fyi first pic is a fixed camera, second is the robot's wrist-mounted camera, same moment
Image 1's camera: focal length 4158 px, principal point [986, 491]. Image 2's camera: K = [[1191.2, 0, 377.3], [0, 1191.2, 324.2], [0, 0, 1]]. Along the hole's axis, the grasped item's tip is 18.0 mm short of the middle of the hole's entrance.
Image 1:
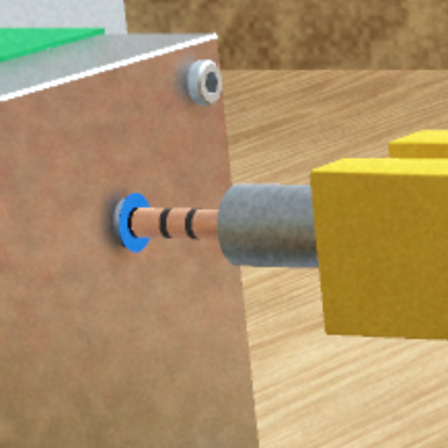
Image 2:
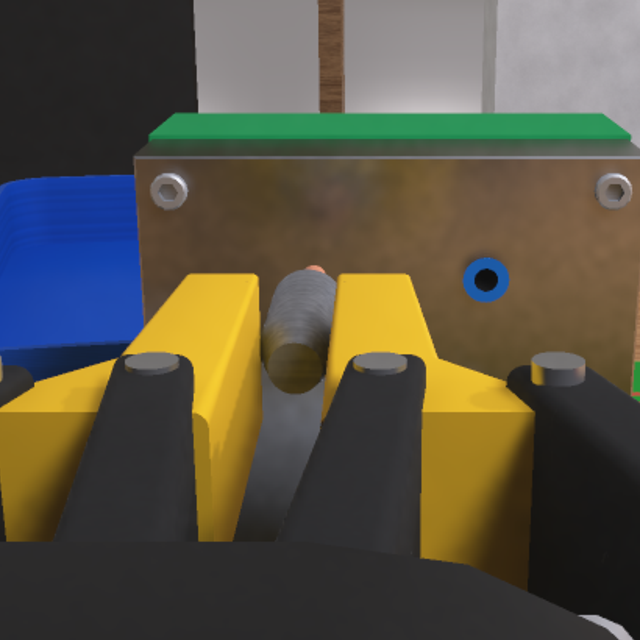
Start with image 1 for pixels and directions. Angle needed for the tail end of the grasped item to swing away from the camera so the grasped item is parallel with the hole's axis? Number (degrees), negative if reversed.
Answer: 0
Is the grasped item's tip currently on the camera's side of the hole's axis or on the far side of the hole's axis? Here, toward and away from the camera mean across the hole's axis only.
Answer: Camera's side
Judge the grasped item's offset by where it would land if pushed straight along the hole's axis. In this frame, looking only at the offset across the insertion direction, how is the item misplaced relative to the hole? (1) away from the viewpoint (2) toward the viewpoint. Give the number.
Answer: 2
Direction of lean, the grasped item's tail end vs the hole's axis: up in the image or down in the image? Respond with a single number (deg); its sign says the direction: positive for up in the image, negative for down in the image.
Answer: 0
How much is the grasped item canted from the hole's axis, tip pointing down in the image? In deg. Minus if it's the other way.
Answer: 0
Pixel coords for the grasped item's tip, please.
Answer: [136, 222]
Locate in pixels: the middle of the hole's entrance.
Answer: [135, 222]
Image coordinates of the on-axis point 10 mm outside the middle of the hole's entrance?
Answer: [204, 223]
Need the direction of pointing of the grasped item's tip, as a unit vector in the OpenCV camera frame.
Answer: [-0.93, -0.04, 0.37]
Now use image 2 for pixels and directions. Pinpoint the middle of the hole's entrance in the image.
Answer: [486, 280]
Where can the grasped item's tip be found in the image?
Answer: [314, 276]
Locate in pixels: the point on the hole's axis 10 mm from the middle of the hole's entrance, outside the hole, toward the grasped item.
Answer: [491, 297]
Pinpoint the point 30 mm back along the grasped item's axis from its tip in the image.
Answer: [300, 342]
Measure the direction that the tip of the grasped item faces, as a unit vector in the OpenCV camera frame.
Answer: [0.00, -0.31, 0.95]
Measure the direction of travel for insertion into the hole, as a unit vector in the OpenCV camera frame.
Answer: [0.00, -0.30, 0.95]
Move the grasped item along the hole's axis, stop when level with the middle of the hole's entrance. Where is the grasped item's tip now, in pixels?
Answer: [319, 246]
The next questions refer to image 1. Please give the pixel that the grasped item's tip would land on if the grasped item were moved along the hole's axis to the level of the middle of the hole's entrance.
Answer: [7, 220]
